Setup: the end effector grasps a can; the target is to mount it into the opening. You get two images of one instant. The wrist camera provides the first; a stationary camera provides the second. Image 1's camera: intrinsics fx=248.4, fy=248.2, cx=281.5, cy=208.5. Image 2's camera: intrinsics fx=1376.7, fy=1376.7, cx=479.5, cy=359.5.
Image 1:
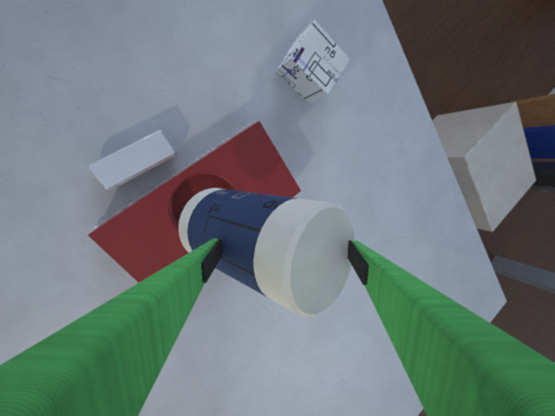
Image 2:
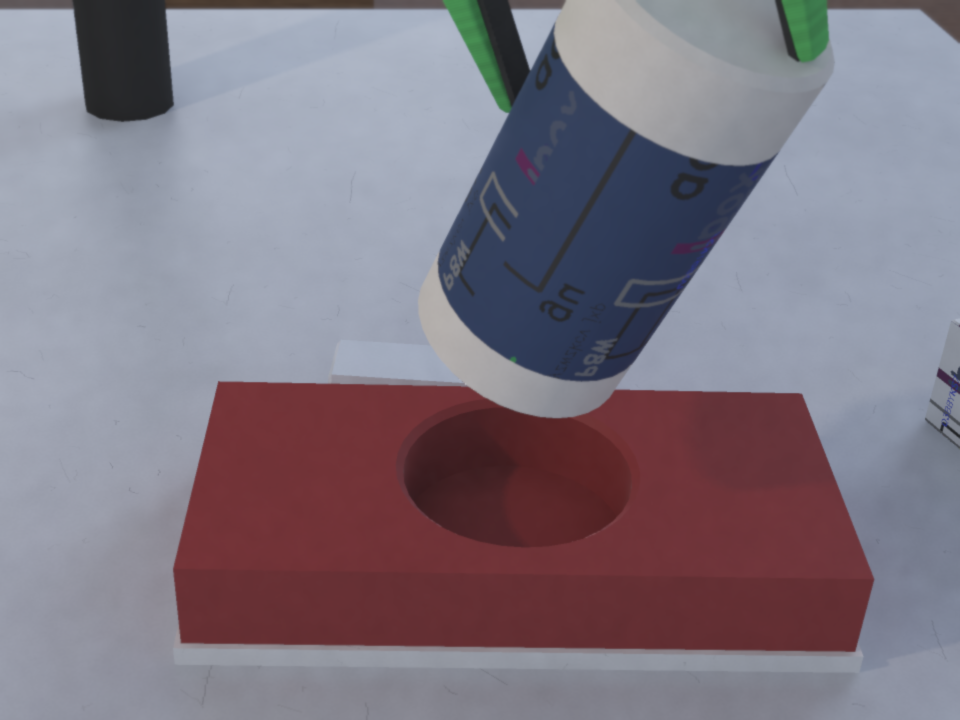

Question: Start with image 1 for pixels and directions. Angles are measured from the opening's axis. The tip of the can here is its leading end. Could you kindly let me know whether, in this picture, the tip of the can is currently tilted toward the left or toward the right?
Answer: The tip is tilted toward the left.
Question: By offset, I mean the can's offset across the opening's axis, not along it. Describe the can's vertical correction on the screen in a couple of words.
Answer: Move it up
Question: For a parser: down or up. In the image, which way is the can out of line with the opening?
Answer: down
